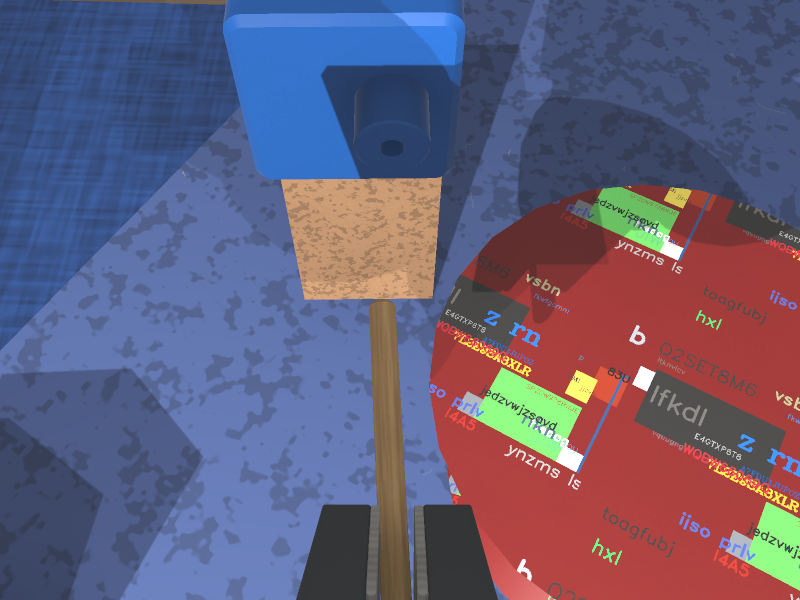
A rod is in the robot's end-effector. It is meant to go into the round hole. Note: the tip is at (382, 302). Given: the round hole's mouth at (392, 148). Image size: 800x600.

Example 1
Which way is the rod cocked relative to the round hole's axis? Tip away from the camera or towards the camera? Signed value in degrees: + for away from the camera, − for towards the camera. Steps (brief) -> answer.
Tip at (382, 302)
30 mm back along its center line: (391, 489)
If it were straight, that would be at (382, 484)
The difference has a component of 6.5 px away from the camera
At about 2.03 px/mm, that's 6.5 / 2.03 = 3.2 mm
Its rear end leans asin(3.2 / 30) = 6° that way, so its tip points towards the camera
=> -6
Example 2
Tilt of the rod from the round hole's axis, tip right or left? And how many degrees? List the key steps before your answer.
Tip at (382, 302)
30 mm back along its center line: (391, 489)
If it were straight, that would be at (382, 484)
The difference has a component of 8.6 px right
At about 6.88 px/mm, that's 8.6 / 6.88 = 1.2 mm
Its rear end leans asin(1.2 / 30) = 2° that way, so its tip points left
=> left, 2°
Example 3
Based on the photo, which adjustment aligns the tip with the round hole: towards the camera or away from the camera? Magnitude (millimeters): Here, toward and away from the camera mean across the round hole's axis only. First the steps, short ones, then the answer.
Tip at (382, 302), round hole at (392, 148)
Gap along the axis ≈ 33.4 mm
Pushed straight in, it lands at (381, 143)
Its miss has a component of 5.0 px towards the camera
Scale that way ≈ 3.6 px/mm
Offset = 5.0 / 3.6 = 1.4 mm
=> away, 1.4 mm
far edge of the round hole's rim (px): (392, 156)
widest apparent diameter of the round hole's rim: 24 px
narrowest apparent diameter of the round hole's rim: 16 px
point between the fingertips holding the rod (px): (397, 565)
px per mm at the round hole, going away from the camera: 3.6
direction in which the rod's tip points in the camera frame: [-0.05, -0.92, 0.40]
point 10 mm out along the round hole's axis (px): (392, 191)
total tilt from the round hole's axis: 7°
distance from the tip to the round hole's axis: 2.4 mm
